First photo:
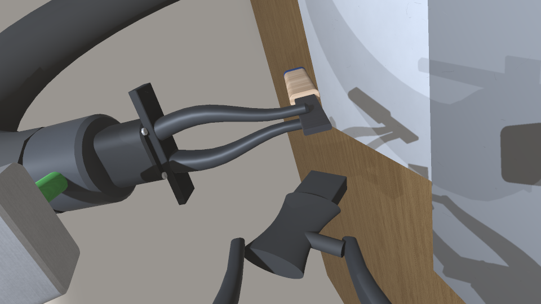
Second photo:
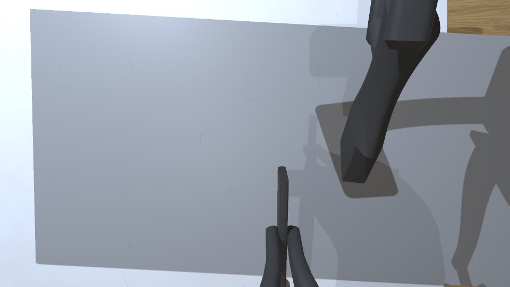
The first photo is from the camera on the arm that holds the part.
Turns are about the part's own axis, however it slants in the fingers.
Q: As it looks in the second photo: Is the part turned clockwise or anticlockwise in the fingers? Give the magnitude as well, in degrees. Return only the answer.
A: 8 degrees anticlockwise
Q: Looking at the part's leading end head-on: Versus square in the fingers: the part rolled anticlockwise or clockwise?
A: Clockwise
